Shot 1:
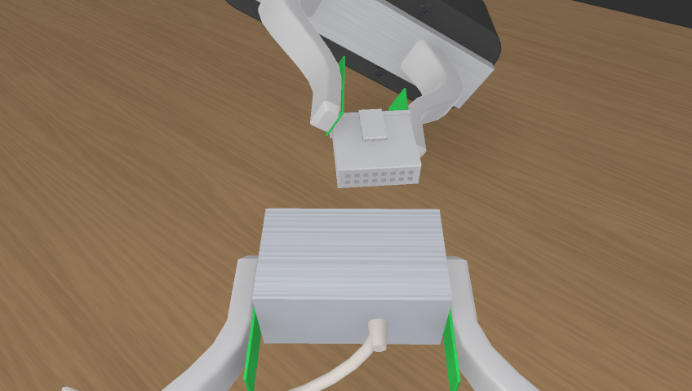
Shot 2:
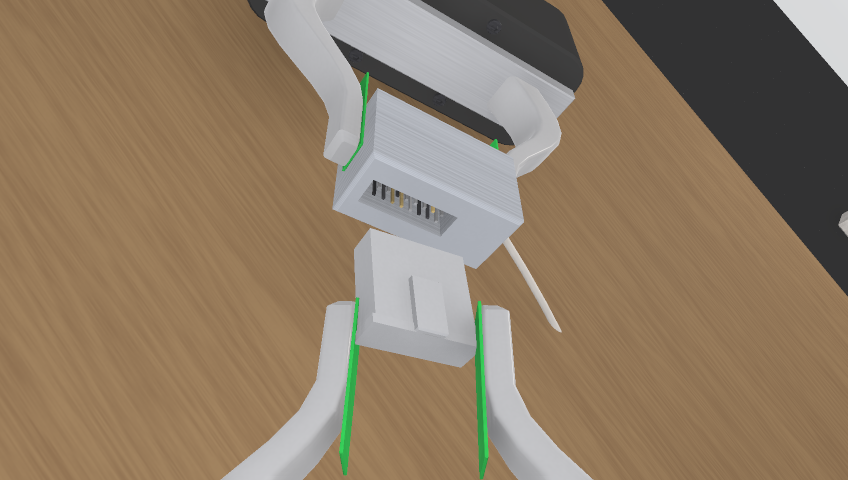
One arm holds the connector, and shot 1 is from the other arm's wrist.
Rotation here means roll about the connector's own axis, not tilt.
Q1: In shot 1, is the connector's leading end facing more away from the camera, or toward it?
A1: toward

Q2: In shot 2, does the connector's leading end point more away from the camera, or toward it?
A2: away

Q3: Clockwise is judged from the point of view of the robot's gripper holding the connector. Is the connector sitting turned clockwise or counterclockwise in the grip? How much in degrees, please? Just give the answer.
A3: clockwise, 30°

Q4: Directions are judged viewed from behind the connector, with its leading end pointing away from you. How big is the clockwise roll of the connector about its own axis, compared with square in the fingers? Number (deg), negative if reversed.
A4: 30
